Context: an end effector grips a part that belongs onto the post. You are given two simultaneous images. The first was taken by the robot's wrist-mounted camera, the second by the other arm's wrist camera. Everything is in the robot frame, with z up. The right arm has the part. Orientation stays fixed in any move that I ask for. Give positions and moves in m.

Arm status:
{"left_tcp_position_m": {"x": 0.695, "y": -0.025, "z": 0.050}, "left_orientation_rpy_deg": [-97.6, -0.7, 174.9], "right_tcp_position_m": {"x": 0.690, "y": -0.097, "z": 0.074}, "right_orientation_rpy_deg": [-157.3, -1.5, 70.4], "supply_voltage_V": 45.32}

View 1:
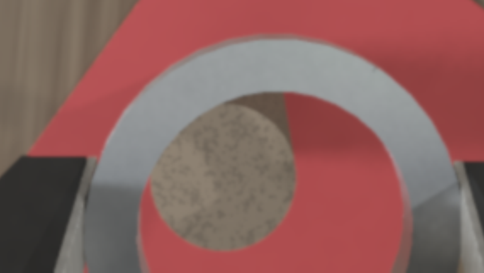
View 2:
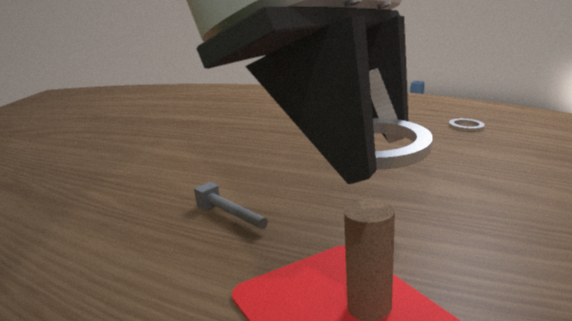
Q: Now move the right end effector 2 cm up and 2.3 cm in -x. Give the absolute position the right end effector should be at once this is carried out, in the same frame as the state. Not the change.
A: {"x": 0.667, "y": -0.097, "z": 0.094}
